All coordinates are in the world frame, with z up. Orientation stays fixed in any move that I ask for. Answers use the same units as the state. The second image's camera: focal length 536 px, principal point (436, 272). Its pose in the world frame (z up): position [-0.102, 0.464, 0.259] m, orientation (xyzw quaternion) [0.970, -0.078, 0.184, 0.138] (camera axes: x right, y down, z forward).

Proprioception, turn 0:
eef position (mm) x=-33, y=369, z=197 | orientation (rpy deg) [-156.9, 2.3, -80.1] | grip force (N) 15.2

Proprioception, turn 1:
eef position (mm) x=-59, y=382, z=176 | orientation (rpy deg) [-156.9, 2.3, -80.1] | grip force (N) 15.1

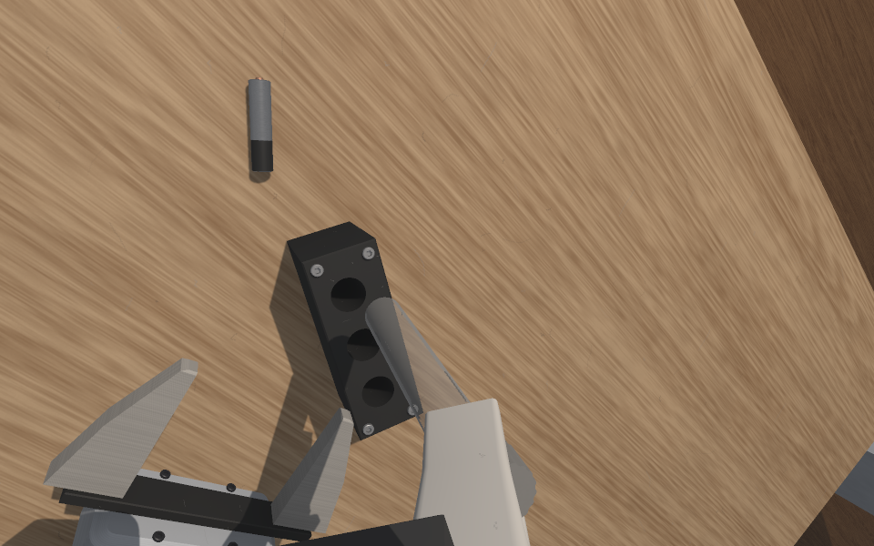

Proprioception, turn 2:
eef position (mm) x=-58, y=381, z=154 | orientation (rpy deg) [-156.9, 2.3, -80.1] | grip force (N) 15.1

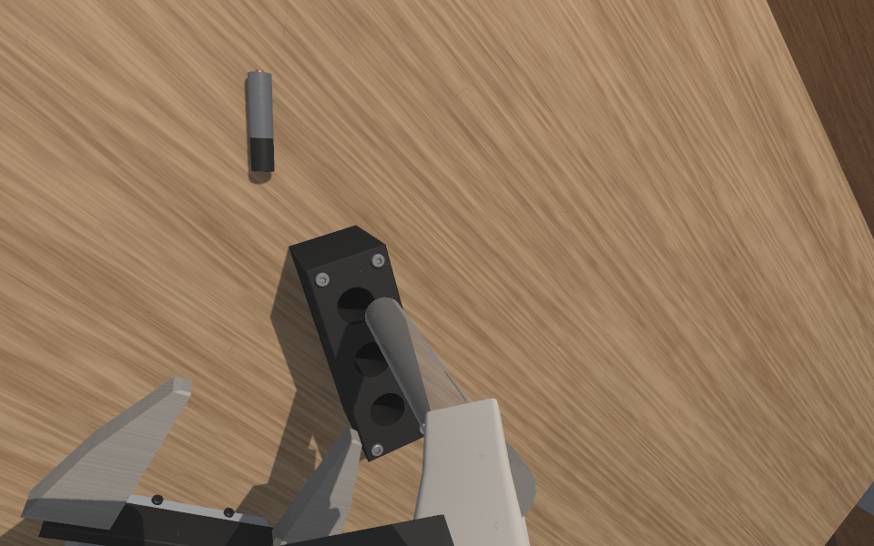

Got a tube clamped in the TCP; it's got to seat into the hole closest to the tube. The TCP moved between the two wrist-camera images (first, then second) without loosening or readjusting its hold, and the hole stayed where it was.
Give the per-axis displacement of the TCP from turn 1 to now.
x=1, y=-1, z=-22
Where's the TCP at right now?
x=-58, y=381, z=154
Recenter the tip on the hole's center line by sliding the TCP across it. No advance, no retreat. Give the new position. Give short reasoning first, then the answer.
Now at x=-58, y=381, z=154
Move by x=-6, y=-1, z=0
x: -58 - 6 = -64
y: 381 - 1 = 380
z: 154 + 0 = 154
Answer: x=-64, y=380, z=154
